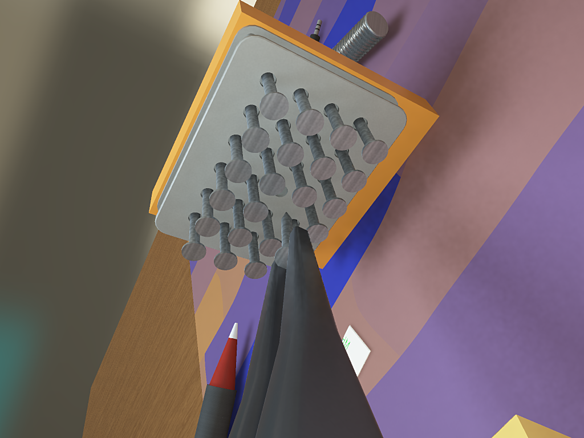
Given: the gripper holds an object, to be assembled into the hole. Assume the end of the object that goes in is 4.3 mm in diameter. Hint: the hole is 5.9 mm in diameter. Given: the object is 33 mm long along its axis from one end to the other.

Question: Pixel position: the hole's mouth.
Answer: [280, 191]
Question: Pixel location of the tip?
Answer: [286, 212]
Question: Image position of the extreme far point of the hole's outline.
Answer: [281, 196]
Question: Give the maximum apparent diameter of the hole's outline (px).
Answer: 14
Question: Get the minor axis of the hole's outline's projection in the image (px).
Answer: 12
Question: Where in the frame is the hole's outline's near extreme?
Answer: [279, 185]
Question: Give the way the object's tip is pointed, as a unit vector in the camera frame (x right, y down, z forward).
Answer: [-0.02, -0.48, 0.88]
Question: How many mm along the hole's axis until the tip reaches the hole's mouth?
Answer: 12 mm
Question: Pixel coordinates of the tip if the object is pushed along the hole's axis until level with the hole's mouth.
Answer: [282, 195]
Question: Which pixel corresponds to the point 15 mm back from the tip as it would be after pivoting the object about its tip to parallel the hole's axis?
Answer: [291, 236]
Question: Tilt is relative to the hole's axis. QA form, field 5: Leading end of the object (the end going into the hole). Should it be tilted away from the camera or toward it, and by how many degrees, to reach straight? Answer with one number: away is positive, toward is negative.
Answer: -10°
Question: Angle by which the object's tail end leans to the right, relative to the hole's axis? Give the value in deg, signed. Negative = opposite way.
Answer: -4
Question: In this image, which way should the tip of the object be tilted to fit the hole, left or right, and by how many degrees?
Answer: Left, 4 degrees
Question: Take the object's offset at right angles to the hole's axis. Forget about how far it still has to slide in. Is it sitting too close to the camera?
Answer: No
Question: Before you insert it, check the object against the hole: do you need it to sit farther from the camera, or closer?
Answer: Closer
